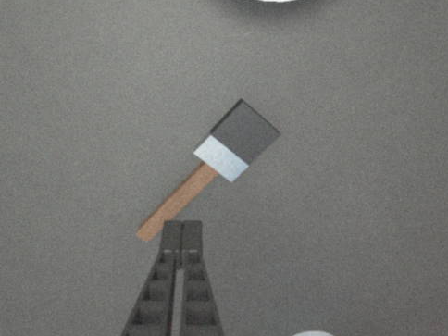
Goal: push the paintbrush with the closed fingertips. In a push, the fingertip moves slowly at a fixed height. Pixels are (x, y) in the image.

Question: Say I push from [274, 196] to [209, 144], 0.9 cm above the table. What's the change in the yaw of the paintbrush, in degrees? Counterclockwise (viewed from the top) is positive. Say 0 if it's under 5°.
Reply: 26
